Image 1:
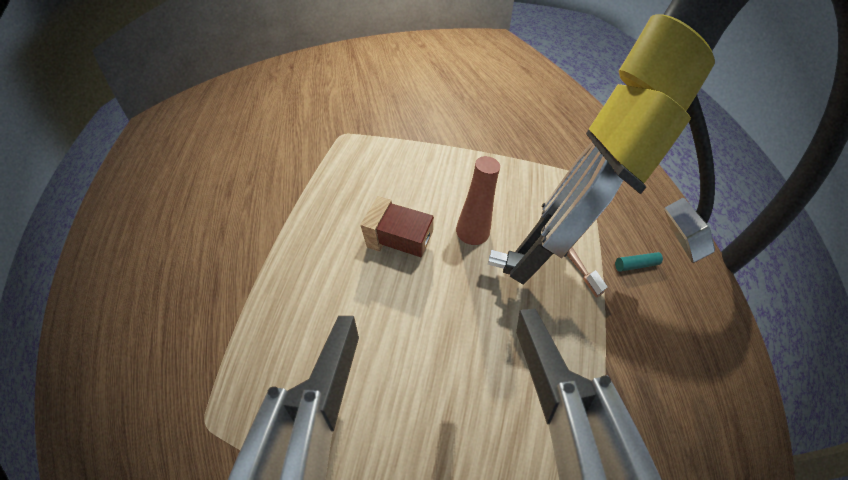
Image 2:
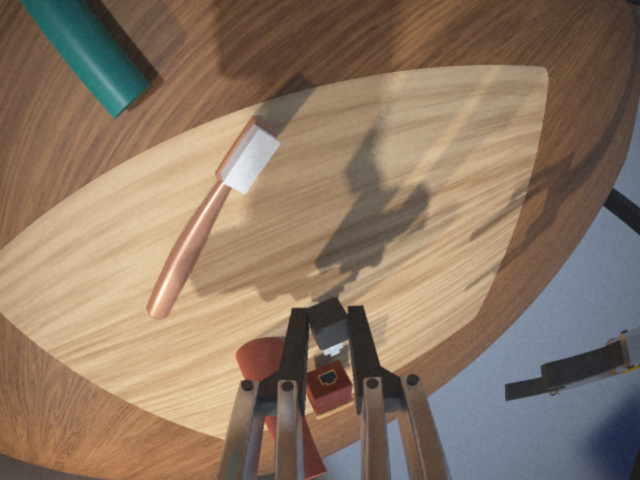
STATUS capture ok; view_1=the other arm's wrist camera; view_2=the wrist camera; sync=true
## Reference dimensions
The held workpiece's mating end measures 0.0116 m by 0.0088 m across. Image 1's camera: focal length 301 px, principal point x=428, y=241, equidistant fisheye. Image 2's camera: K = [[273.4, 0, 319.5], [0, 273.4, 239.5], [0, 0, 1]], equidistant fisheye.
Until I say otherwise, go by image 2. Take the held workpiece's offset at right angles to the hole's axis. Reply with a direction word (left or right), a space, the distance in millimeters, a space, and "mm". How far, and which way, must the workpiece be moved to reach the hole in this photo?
left 4 mm

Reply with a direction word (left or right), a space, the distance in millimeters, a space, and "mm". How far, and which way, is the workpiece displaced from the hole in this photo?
right 4 mm

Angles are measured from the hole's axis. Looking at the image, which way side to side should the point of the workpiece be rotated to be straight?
Left

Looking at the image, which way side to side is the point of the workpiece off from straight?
Right

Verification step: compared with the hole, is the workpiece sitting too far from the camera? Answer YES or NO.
NO

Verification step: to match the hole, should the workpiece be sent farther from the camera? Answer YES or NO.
YES

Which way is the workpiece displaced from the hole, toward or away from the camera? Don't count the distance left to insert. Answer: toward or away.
toward
